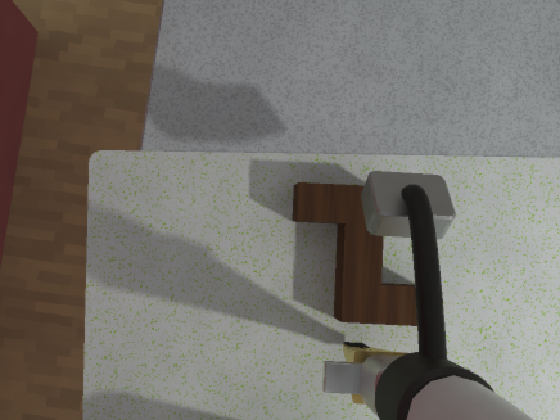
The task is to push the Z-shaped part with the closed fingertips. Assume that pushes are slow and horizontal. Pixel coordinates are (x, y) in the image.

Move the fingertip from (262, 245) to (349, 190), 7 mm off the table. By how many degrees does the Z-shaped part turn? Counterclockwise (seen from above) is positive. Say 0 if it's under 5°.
-33
